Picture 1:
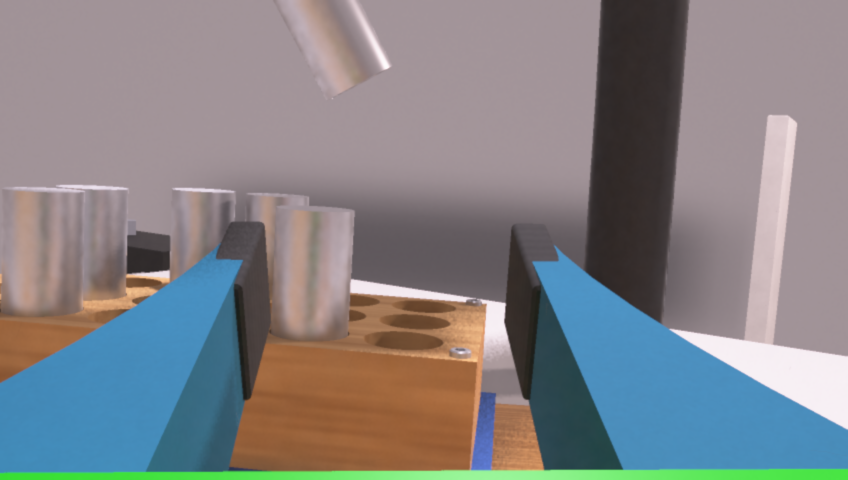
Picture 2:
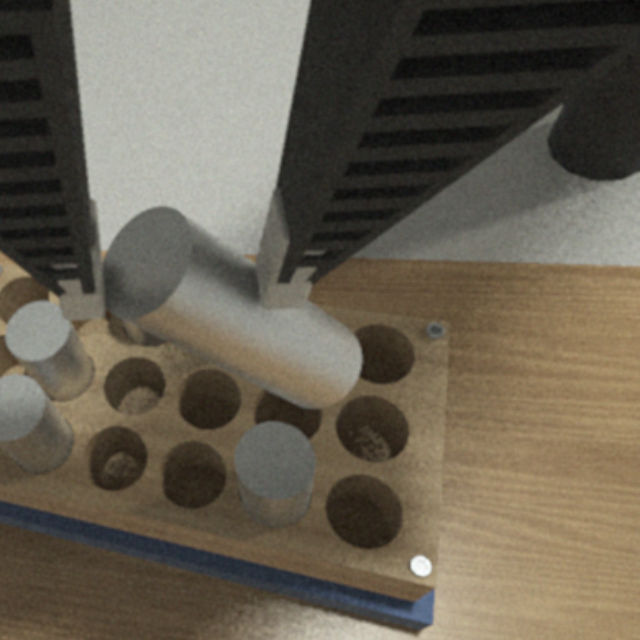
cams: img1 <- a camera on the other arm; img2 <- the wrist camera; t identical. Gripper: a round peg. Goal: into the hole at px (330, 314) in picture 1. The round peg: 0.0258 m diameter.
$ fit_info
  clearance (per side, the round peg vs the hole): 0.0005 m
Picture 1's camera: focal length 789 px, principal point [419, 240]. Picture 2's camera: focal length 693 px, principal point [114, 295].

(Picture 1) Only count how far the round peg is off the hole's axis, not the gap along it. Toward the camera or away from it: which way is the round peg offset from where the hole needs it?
Toward
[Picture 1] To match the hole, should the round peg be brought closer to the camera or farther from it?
Farther
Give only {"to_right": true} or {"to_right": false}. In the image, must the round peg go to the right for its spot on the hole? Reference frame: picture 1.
{"to_right": false}
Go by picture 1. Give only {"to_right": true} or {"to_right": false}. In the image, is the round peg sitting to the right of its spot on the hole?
{"to_right": true}
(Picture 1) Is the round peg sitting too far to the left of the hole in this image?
No
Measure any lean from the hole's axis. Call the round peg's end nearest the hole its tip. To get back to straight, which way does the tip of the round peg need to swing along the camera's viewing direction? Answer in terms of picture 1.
Toward the camera
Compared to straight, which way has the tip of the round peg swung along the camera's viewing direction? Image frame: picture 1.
Away from the camera
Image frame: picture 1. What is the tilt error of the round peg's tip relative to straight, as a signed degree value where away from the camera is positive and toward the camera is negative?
+3°
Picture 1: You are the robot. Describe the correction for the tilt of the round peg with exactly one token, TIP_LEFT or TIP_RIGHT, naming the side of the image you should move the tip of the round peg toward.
TIP_LEFT
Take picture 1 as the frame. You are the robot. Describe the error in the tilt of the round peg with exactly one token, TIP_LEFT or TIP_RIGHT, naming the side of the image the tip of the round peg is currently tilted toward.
TIP_RIGHT
